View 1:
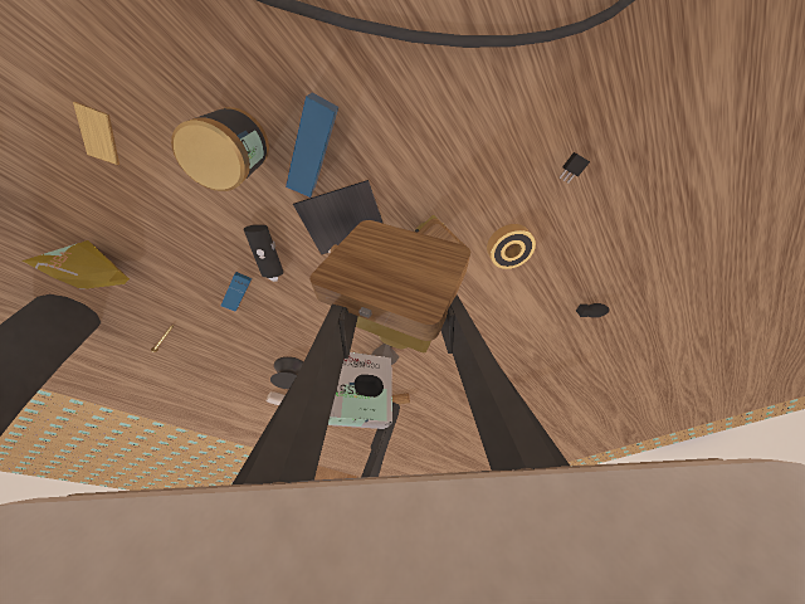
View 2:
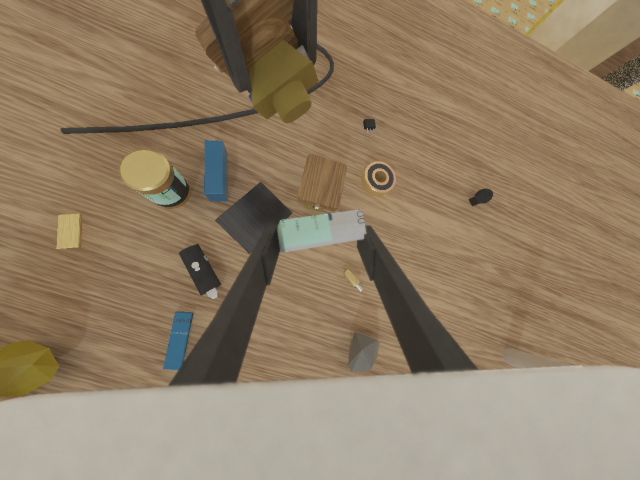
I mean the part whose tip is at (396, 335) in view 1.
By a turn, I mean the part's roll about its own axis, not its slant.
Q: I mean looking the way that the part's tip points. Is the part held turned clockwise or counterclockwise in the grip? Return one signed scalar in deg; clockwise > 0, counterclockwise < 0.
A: 27
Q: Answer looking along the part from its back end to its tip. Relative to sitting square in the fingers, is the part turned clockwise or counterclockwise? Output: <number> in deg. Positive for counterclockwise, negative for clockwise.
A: -27
